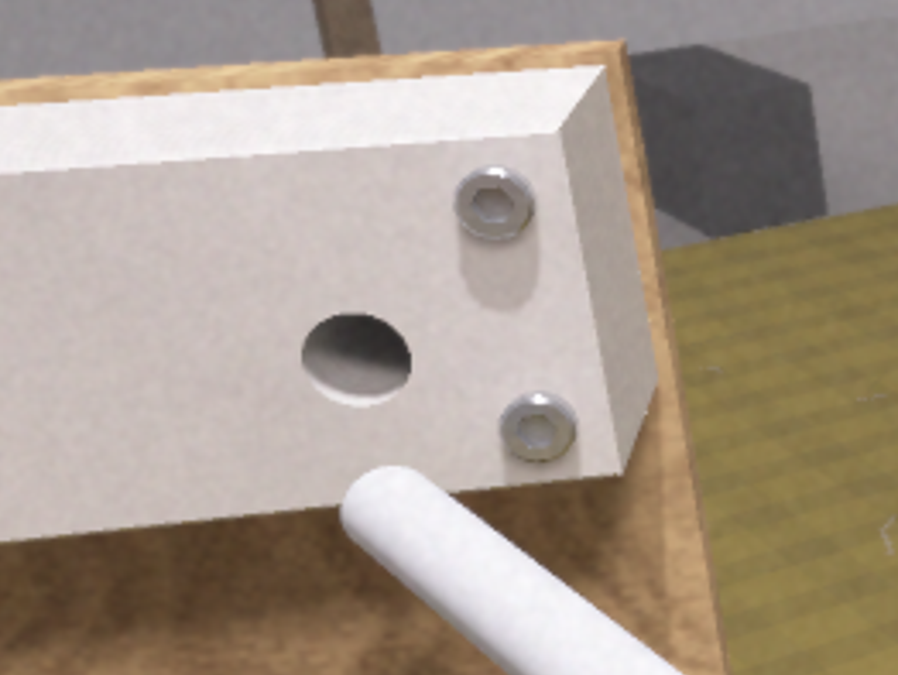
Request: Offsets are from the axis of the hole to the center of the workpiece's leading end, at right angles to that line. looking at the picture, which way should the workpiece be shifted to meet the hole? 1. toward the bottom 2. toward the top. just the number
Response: 2
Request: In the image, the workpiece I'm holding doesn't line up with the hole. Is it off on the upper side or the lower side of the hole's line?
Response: lower
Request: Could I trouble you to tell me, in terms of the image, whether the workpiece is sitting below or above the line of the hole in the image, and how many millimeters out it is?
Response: Below, 8.6 mm
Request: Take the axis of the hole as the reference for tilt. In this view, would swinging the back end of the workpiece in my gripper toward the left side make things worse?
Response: No
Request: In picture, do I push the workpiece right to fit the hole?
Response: No
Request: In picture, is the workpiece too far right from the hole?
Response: Yes
